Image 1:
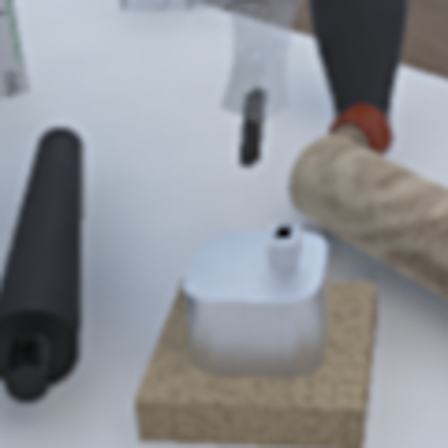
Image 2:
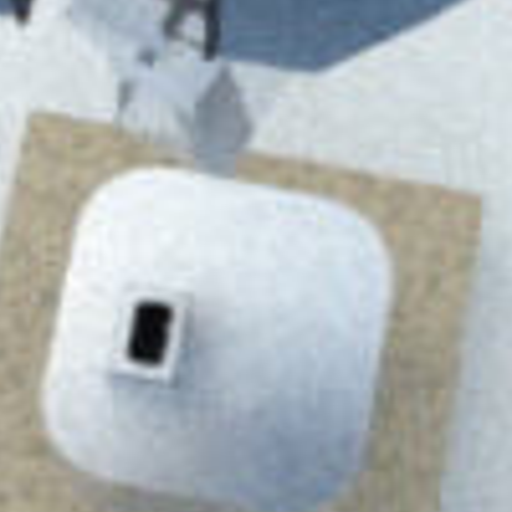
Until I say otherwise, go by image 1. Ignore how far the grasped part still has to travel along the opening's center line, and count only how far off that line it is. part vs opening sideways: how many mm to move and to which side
6.0 mm, right
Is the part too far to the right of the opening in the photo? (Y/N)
N
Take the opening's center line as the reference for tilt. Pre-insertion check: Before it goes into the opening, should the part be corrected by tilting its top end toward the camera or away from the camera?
Its top end should be tilted 2° away from the camera.
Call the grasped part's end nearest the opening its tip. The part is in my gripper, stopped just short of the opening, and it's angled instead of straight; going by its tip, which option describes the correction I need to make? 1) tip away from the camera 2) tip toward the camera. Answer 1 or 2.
2
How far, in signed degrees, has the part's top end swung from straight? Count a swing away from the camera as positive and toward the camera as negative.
-2°
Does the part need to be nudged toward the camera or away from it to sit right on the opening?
Away from it
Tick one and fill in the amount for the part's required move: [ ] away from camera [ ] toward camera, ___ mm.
Away from camera, 10.2 mm
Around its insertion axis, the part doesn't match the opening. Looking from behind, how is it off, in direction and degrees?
Clockwise by 22°
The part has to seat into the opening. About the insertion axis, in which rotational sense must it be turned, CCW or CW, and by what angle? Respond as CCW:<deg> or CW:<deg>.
CCW:22
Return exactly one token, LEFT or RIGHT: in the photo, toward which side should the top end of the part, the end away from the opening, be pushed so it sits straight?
LEFT
